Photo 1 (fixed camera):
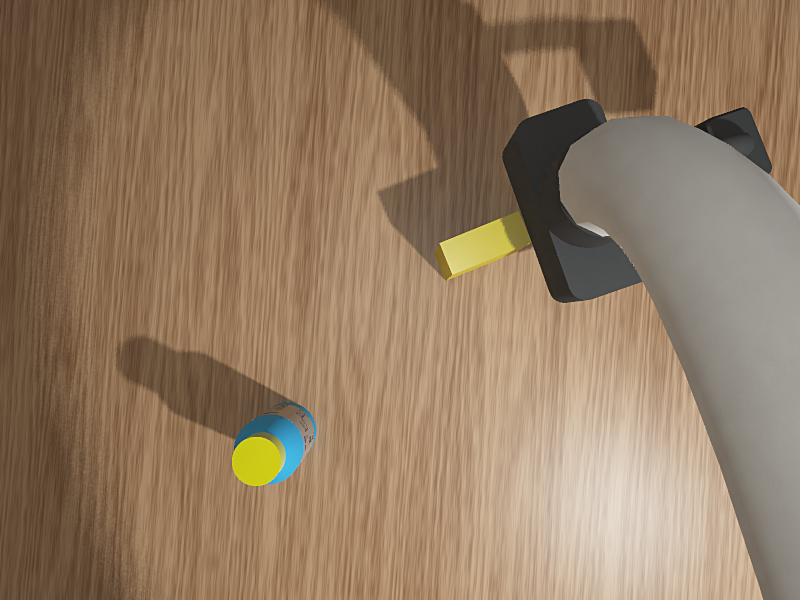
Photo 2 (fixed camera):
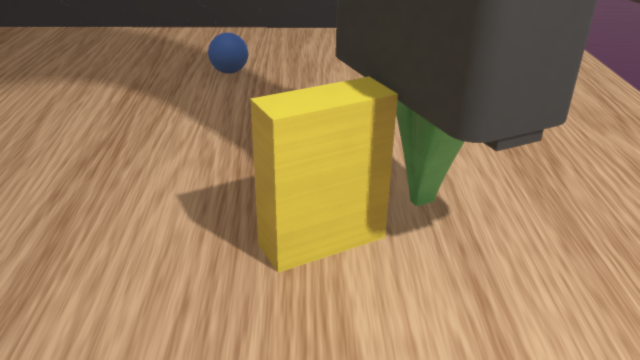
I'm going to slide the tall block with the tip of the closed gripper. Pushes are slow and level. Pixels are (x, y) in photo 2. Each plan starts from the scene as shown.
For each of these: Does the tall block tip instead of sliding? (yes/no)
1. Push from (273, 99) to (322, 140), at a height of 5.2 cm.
yes
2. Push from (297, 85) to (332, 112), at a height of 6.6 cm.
yes
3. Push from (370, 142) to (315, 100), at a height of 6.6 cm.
yes
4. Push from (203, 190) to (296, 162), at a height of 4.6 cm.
no
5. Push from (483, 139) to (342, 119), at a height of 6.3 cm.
yes
